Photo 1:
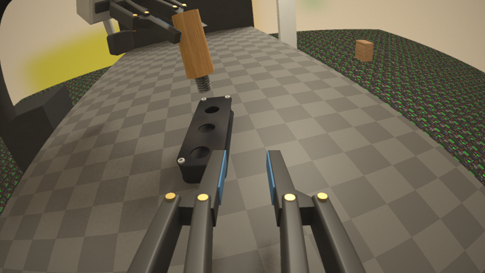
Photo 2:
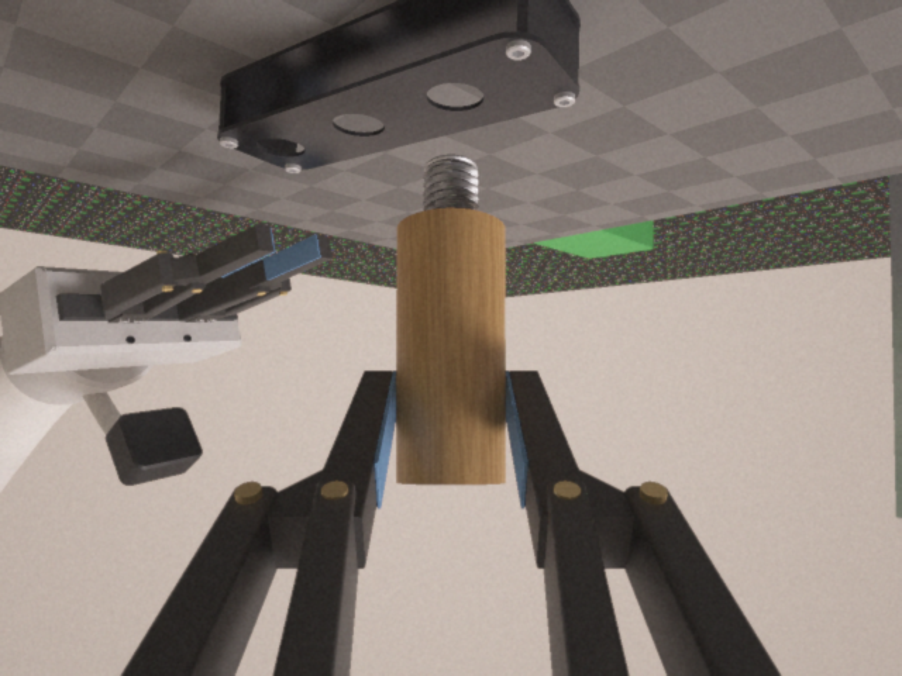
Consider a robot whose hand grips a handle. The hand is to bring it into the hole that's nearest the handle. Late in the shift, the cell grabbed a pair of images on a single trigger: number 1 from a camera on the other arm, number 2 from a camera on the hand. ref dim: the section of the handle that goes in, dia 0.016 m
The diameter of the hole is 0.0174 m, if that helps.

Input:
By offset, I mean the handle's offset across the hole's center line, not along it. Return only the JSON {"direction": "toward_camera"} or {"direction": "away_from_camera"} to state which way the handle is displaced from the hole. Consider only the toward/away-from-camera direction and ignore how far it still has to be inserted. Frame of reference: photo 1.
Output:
{"direction": "away_from_camera"}
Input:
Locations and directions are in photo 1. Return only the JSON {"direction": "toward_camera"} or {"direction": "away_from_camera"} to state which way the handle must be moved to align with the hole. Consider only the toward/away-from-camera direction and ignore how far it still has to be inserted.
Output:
{"direction": "toward_camera"}
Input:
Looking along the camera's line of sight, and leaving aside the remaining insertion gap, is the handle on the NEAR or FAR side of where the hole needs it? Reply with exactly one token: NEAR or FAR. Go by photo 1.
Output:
FAR
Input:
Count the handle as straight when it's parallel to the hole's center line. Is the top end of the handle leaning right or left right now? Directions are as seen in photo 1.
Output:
Left
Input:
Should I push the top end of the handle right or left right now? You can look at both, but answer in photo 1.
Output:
Right
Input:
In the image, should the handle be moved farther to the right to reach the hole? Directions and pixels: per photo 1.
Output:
Yes
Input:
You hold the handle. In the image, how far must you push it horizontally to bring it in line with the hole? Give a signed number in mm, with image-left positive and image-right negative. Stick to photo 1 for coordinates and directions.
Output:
-3.5 mm
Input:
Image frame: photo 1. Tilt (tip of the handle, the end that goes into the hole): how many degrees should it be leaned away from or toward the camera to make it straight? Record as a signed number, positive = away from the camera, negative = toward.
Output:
7°
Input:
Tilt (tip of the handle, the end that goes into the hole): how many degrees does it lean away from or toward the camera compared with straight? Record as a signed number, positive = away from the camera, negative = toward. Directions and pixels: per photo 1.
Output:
-7°
